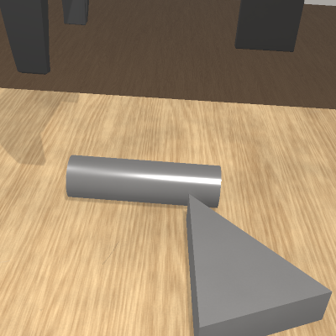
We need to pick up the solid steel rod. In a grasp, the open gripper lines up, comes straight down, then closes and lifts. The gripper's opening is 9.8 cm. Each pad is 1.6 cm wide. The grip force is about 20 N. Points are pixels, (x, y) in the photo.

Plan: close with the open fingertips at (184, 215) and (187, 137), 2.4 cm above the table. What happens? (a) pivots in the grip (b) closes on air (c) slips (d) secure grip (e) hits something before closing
c
